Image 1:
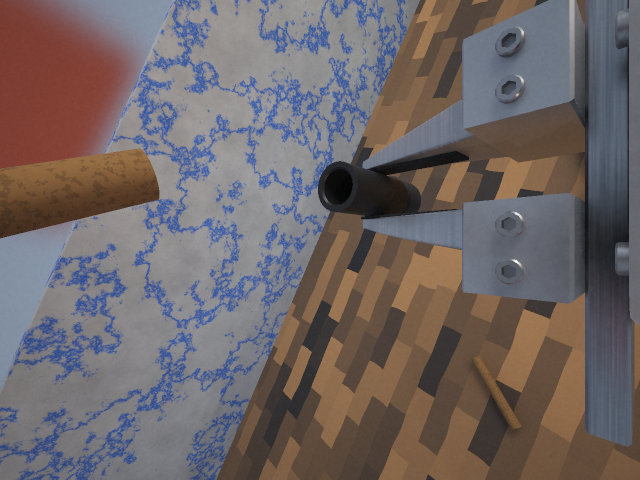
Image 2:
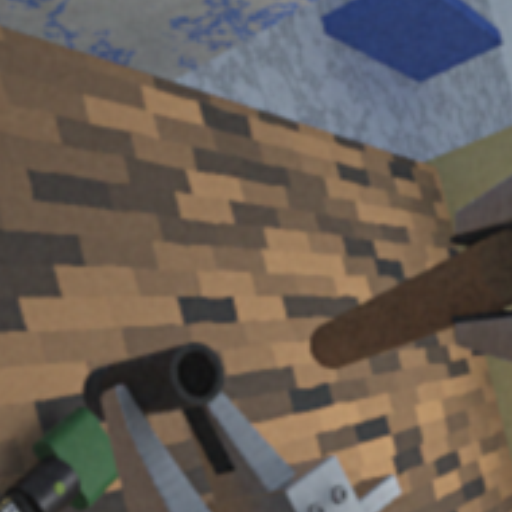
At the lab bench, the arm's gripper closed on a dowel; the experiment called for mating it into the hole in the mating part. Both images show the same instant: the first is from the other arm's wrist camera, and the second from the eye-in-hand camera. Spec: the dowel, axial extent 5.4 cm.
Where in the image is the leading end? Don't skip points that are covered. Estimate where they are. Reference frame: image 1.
[148, 174]
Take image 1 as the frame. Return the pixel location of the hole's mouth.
[336, 186]
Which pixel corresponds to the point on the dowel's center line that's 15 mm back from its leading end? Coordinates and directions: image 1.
[19, 200]
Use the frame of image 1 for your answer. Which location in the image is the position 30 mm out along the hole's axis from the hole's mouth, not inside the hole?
[237, 164]
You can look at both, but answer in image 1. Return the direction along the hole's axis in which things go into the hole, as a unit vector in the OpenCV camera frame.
[0.65, 0.00, 0.76]
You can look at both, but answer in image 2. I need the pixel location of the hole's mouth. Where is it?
[198, 373]
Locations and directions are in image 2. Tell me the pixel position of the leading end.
[331, 345]
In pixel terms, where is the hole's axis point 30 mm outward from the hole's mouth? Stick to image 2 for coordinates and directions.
[291, 352]
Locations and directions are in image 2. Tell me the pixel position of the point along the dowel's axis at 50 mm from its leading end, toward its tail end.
[491, 275]
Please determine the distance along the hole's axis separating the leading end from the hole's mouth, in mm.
45.2 mm
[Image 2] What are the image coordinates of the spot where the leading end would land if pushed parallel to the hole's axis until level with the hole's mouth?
[180, 378]
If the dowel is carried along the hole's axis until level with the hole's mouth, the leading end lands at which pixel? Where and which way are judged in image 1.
[334, 203]
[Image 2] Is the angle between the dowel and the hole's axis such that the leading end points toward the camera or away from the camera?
Away
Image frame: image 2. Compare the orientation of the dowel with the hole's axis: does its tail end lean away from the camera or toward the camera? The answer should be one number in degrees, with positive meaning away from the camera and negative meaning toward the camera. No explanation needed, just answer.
-22
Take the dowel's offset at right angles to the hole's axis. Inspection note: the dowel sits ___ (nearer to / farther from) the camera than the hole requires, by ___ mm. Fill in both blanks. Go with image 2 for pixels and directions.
Nearer to, 4.4 mm
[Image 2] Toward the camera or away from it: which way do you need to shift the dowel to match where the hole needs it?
Away
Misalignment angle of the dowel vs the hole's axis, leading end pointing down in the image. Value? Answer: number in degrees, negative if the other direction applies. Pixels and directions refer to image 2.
4
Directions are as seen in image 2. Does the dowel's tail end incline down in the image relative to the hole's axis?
No
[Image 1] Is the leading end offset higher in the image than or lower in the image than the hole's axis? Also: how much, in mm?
Lower, 4.4 mm
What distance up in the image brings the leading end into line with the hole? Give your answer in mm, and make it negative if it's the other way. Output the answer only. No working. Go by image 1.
4.4
